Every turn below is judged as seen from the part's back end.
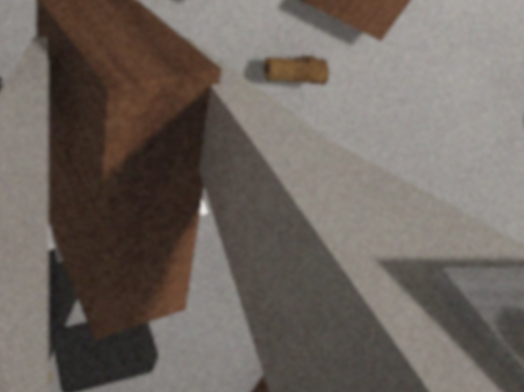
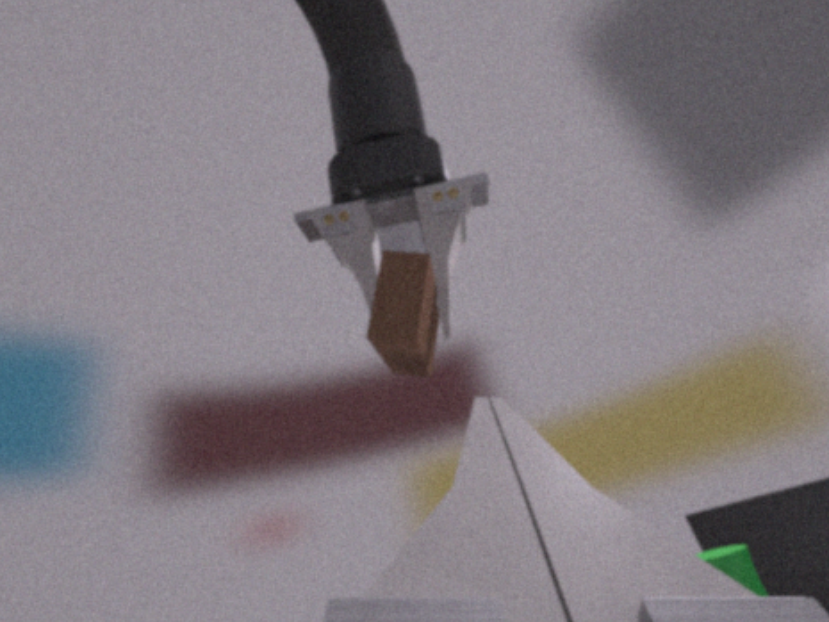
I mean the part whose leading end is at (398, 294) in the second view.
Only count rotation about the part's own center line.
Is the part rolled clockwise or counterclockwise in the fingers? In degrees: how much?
counterclockwise, 17.5°
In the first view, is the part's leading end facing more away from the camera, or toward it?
away
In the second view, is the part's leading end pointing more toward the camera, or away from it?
toward
